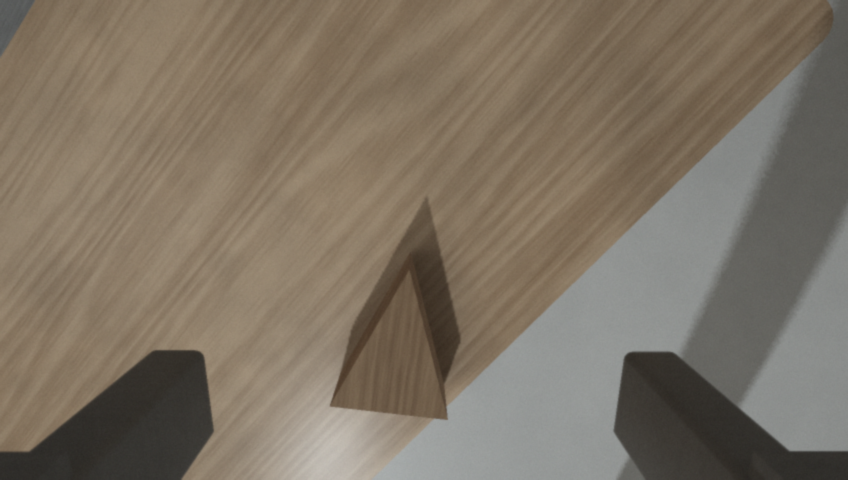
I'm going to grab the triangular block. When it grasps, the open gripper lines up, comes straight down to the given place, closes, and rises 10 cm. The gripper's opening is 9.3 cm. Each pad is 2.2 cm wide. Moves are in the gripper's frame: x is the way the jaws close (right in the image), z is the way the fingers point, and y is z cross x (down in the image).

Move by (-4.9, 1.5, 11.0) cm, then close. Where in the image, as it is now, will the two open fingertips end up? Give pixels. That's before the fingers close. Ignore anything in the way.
(221, 283) and (411, 284)

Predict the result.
A finger hits the triangular block on the way in.

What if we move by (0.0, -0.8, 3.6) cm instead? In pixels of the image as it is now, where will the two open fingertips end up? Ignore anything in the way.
(264, 299) and (566, 300)
